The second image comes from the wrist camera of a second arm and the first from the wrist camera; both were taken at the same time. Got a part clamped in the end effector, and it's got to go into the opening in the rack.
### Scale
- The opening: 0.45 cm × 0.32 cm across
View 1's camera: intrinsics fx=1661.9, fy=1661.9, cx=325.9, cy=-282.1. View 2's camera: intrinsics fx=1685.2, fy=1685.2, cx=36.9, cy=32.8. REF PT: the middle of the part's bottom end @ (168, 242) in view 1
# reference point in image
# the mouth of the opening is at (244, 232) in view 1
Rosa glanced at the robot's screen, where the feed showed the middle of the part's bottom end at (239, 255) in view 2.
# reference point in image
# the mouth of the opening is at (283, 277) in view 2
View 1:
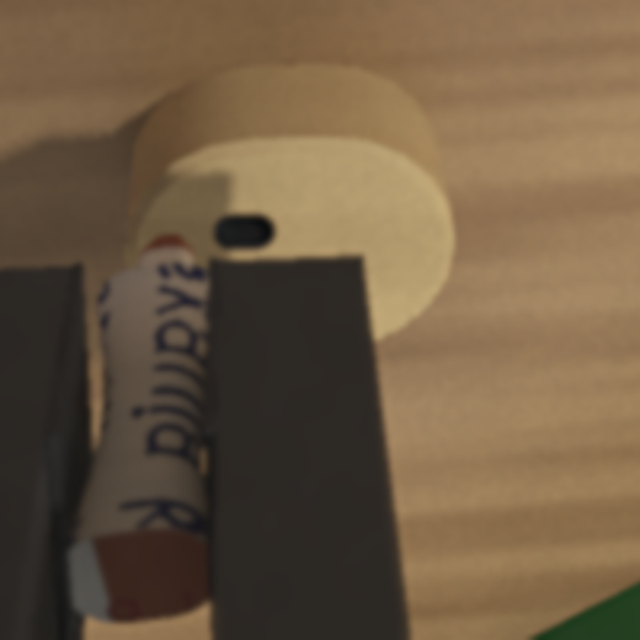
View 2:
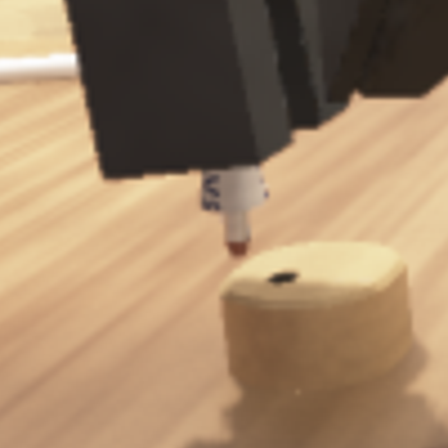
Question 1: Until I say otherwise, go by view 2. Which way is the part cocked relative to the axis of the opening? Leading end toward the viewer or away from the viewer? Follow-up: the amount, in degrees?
2 degrees away

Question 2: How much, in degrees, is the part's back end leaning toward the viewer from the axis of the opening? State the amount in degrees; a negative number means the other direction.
+2

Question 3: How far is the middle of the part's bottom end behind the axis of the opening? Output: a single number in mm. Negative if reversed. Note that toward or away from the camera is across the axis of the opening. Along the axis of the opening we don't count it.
-3.9

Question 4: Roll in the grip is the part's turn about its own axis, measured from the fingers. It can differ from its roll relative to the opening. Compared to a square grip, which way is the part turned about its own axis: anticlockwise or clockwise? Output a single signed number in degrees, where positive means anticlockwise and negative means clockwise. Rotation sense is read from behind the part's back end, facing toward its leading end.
+8

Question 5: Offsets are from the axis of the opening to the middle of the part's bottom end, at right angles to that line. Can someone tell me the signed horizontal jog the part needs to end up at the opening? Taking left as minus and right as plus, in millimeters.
+4.8 mm

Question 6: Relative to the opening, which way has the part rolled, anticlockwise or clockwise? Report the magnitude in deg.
8 degrees anticlockwise
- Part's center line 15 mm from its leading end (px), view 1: (154, 402)
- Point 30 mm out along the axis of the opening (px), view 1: (248, 567)
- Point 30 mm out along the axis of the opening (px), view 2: (256, 26)
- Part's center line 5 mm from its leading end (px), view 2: (235, 213)
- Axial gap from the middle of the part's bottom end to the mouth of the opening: 4.2 mm
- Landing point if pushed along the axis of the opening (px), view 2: (243, 290)
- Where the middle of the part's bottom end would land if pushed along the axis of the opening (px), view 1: (170, 204)

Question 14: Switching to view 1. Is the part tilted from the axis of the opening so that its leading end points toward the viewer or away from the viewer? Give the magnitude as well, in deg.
2 degrees toward

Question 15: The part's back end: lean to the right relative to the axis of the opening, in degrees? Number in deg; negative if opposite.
-1

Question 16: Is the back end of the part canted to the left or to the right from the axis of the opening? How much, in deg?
1 degree left
